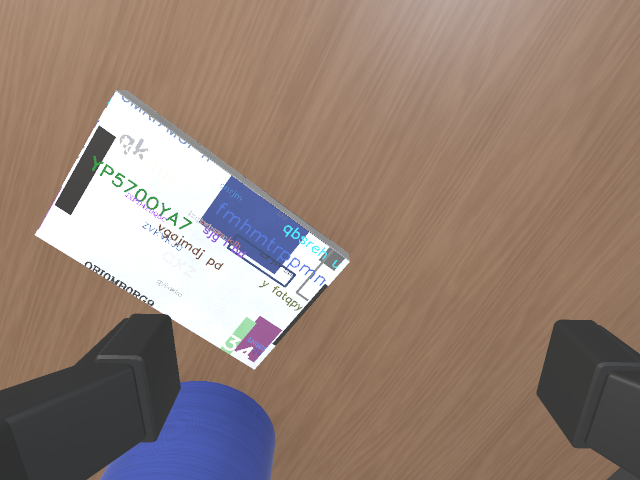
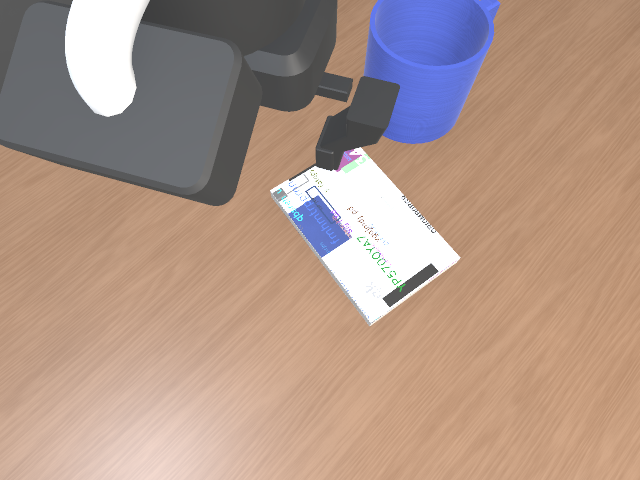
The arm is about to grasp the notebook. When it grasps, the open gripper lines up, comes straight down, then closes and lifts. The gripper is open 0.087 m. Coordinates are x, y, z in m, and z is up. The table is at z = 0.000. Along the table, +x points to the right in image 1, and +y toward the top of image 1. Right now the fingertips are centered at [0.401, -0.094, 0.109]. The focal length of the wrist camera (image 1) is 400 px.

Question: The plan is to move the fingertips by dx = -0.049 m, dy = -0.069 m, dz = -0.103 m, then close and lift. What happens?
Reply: It slips out as the fingers close.
